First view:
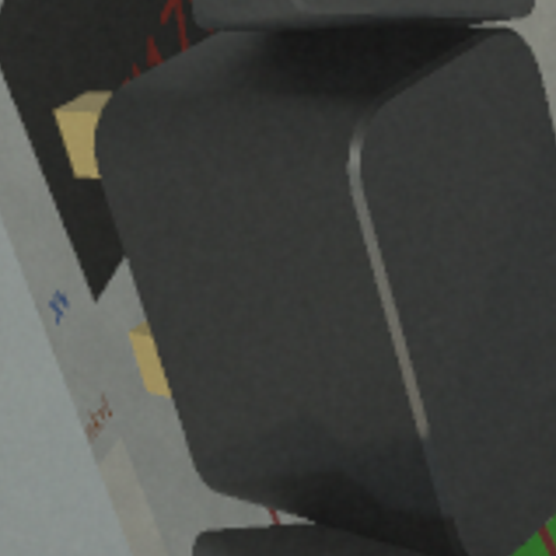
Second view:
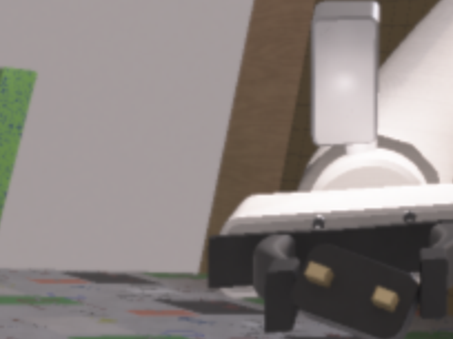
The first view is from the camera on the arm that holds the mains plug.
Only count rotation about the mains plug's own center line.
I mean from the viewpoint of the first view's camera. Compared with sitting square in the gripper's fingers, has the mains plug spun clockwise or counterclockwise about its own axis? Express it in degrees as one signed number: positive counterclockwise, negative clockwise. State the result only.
+25
